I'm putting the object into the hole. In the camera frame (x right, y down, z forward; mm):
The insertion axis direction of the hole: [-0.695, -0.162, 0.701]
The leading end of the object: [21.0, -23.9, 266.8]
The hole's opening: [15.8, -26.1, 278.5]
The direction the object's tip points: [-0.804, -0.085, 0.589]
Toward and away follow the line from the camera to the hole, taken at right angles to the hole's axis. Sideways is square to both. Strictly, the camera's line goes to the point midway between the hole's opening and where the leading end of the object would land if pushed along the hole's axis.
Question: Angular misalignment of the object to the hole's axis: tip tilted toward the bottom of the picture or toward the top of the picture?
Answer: down
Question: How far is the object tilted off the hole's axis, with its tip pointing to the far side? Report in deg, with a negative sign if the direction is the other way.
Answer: -9
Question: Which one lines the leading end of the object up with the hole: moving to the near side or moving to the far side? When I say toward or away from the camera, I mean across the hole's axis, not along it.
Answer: far side
